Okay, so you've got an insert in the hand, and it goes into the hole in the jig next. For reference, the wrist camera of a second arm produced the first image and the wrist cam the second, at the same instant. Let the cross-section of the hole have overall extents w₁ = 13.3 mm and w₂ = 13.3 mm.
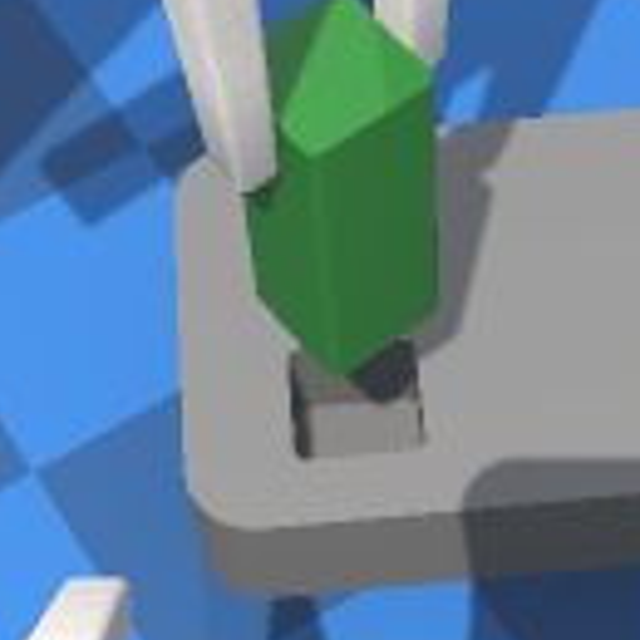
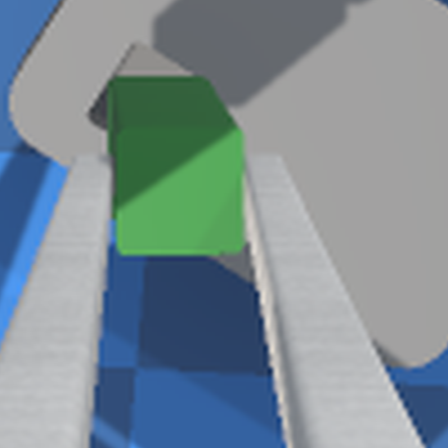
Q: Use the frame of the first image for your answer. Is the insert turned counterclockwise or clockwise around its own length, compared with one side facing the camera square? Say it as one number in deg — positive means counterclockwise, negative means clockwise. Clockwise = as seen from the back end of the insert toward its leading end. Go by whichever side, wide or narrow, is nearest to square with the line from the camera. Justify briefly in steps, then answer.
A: Across its leading end, its midline runs from (292, 335) to (401, 263)
Square to the camera, that would run from (278, 305) to (415, 293)
So it's rolled about 33° counterclockwise
So: 33

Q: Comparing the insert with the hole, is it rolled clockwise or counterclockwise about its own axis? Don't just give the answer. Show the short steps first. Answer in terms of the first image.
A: Across its leading end, its midline runs from (292, 335) to (401, 263)
Matched to the hole, that would run from (278, 305) to (415, 293)
So it's rolled about 33° counterclockwise
So: counterclockwise

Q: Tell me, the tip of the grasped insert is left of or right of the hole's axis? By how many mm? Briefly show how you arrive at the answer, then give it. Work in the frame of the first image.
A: Leading end at (347, 299), hole at (355, 398)
Gap along the axis ≈ 18.4 mm
Pushed straight in, it lands at (356, 397)
Its miss has a component of 0.8 px right
Scale that way ≈ 9.77 px/mm
Offset = 0.8 / 9.77 = 0.1 mm
So: right, 0.1 mm
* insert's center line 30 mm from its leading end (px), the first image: (330, 102)
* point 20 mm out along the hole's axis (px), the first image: (345, 290)
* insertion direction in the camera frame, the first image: [0.04, 0.56, 0.83]
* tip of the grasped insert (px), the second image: (158, 127)
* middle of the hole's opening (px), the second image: (149, 103)
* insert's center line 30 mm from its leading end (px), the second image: (177, 181)
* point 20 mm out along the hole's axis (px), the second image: (158, 130)
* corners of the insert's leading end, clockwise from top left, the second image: (106, 77), (210, 76), (210, 178), (107, 179)
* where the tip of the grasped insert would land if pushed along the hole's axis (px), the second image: (150, 103)

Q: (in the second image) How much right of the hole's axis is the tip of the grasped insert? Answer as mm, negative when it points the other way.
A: 0.1

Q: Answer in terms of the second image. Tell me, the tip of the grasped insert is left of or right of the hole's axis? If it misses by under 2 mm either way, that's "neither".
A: neither
